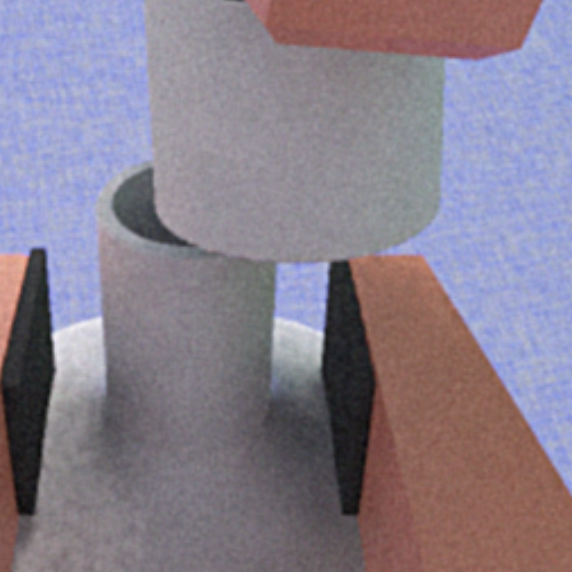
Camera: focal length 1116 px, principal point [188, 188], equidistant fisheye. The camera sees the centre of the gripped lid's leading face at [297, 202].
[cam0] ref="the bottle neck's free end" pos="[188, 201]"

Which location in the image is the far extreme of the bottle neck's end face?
[193, 153]
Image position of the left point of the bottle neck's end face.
[95, 198]
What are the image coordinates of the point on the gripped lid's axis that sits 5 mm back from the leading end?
[297, 126]
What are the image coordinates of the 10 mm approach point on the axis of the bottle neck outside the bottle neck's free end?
[188, 71]
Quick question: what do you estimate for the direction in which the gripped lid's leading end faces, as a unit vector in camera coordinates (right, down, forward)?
[0.05, 0.92, 0.38]
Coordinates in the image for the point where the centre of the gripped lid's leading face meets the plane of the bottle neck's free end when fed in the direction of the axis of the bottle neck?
[294, 255]
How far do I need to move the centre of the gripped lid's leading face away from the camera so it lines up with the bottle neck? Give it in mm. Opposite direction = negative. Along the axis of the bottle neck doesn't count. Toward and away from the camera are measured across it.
5.8
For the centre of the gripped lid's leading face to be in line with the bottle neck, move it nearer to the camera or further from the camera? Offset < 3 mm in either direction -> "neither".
further
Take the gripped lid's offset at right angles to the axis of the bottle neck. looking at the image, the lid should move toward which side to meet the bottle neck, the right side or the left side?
the left side
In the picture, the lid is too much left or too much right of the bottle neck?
Too much right
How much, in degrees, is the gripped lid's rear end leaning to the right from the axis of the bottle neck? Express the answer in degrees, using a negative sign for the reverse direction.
-3
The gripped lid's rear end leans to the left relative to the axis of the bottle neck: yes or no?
yes
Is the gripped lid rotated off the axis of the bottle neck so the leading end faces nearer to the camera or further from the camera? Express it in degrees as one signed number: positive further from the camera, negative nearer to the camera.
-10
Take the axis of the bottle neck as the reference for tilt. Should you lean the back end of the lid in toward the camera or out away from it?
toward
